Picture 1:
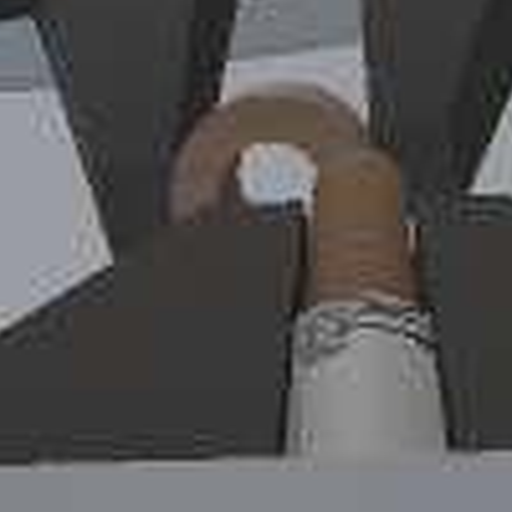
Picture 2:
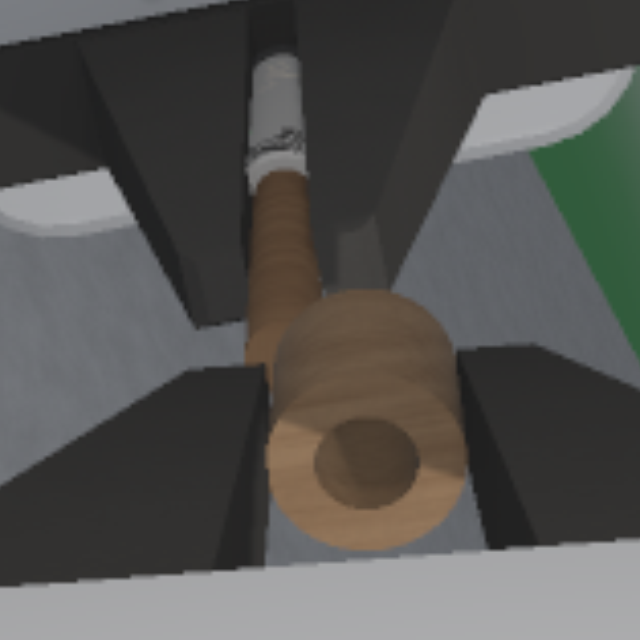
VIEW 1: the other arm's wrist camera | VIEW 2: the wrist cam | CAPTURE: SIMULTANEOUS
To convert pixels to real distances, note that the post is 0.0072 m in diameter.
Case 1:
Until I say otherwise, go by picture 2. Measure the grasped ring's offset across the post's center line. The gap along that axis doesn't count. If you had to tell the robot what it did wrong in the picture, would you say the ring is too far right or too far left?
I'd say it's too far right.
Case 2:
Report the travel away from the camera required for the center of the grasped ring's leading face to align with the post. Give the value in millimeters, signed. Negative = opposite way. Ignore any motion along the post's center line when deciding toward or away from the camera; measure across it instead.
0.1
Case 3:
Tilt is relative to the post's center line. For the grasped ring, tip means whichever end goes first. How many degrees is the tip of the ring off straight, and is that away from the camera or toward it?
5.6°, toward the camera
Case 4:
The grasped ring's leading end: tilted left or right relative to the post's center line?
Right
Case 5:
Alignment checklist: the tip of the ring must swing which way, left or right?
left
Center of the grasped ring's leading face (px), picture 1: (270, 195)
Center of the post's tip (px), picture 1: (358, 194)
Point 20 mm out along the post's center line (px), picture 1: (357, 147)
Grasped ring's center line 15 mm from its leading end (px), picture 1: (286, 176)
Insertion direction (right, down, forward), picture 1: [0.01, 0.16, -0.99]
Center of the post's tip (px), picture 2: (285, 359)
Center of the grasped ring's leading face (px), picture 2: (365, 371)
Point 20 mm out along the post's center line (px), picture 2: (285, 445)
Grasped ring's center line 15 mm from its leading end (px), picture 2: (366, 454)
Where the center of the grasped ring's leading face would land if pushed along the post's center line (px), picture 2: (363, 353)
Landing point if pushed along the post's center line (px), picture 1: (268, 207)
